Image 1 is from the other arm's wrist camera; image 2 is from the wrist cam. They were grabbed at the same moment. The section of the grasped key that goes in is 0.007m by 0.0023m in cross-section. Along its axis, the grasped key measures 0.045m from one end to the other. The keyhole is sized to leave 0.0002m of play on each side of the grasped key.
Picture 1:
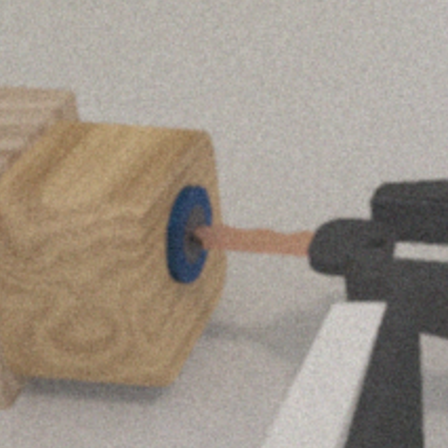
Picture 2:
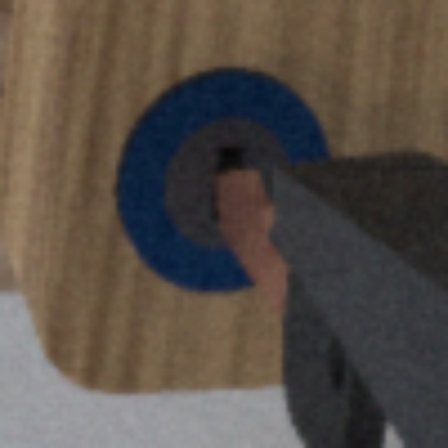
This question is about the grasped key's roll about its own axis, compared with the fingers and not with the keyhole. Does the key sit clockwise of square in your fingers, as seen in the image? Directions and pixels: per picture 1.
Yes

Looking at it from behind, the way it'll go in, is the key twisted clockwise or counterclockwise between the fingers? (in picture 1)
clockwise

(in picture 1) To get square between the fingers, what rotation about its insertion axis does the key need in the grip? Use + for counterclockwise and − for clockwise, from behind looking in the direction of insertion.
6°
